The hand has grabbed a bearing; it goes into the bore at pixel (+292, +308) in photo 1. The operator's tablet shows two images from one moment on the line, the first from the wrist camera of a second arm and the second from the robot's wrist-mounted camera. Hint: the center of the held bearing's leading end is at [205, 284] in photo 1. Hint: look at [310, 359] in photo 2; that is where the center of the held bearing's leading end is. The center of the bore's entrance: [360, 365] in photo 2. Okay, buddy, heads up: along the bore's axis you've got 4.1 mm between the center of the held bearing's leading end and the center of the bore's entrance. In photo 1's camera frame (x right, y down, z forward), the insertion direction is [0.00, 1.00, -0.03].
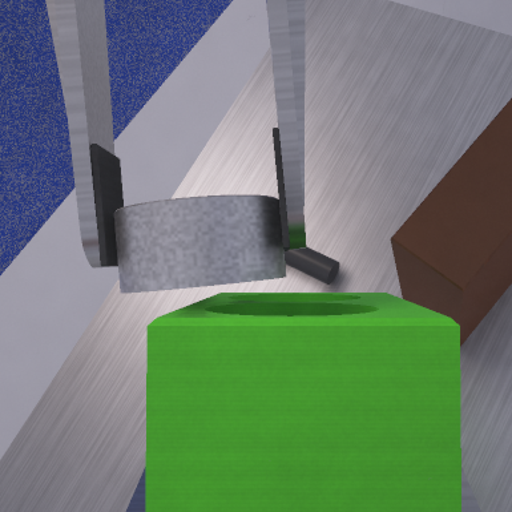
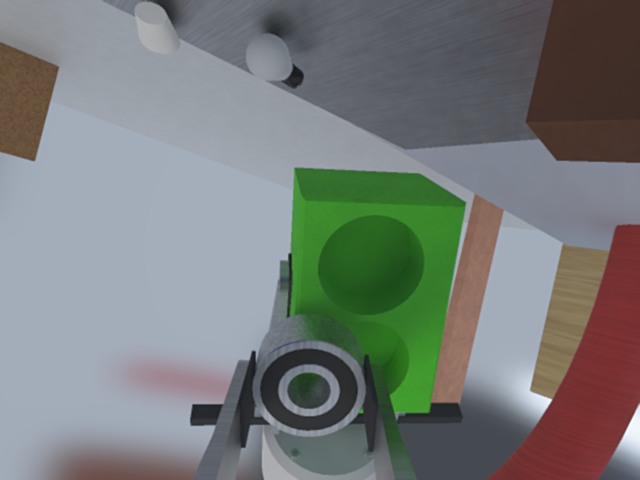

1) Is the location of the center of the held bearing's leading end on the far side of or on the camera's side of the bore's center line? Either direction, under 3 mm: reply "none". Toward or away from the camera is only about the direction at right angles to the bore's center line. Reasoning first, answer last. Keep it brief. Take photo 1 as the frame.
Photo 1: leading end at [205, 284], bore at [292, 308]
Photo 2: leading end at [310, 359], bore at [360, 365]
Let g be the gap along the axis, d the offset away from photo 1's camera, and s the offset to the right in photo 1
s ≈ -16.1 mm
In photo 1 it looks 4.5 mm out along the axis: 1.0 g + 0.08 d + 0.01 s = 4.5
In photo 2 it looks -5.8 mm out along the axis: 0.59 g - 0.78 d + 0.21 s = -5.8
Solving: g = 4.2 mm, d = 6.2 mm
Final answer: Far side

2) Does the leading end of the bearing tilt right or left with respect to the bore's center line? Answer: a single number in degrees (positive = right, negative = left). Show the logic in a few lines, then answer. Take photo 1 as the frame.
Leading end at [205, 284]
10 mm back along its center line: [200, 232]
If it were straight, that would be at [205, 232]
The difference has a component of 5.0 px left
At about 5.31 px/mm, that's 5.0 / 5.31 = 0.9 mm
Its back end leans asin(0.9 / 10) = 5° that way, so its leading end points right
Final answer: 5

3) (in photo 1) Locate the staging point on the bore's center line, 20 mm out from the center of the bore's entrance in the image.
[292, 198]

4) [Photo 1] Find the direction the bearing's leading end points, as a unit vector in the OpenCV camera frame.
[0.09, 0.99, -0.04]

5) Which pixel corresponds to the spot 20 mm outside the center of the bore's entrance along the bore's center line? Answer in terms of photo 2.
[373, 407]

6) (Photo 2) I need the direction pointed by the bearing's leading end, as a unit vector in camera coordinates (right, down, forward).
[0.01, -0.33, 0.94]

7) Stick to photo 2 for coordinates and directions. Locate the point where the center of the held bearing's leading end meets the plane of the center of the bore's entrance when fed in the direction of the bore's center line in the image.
[308, 352]

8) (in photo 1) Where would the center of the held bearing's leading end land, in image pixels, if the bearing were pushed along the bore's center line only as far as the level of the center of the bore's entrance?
[205, 306]

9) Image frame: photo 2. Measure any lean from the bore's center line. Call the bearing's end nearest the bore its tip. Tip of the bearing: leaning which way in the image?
Right

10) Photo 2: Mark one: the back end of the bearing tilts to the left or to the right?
left
